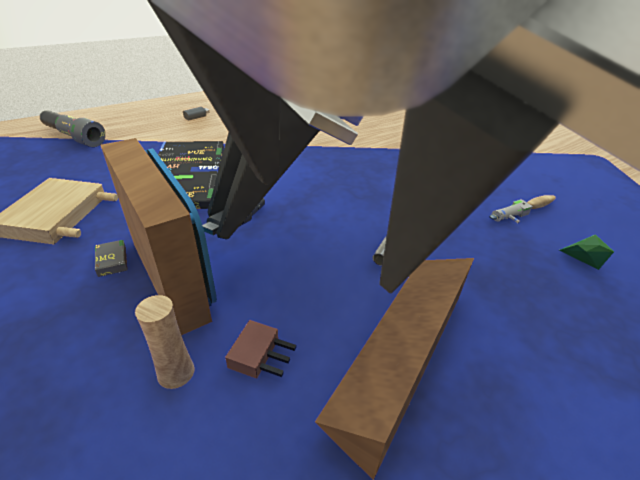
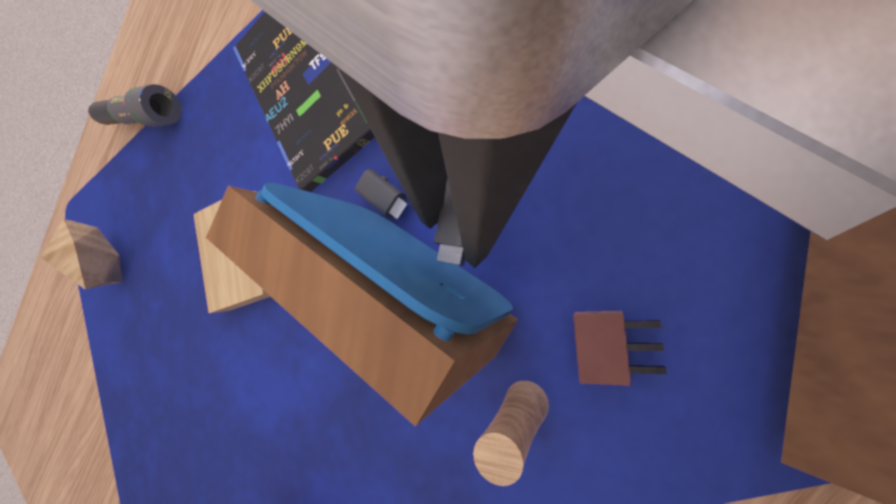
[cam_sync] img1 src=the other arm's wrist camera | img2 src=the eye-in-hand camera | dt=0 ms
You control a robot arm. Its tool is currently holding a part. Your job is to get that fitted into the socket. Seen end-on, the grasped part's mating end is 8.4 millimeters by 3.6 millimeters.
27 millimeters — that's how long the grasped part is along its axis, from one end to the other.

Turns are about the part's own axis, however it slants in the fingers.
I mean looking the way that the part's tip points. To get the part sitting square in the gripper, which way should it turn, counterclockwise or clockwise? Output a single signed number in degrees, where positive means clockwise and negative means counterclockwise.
-11
